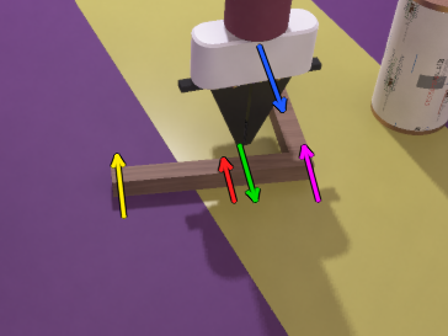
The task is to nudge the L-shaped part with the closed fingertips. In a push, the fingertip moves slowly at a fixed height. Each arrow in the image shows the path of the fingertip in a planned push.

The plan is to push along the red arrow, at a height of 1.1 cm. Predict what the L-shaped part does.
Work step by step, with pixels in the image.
The push goes from [234, 201] to [223, 159].
In the image, it goes mostly up.
The center of mass is at [242, 148].
The push's line passes left of the center of mass.
Pushing up, left of the center of mass, turns it clockwise.
Answer: It slides, and turns clockwise by about 5° (seen from above).
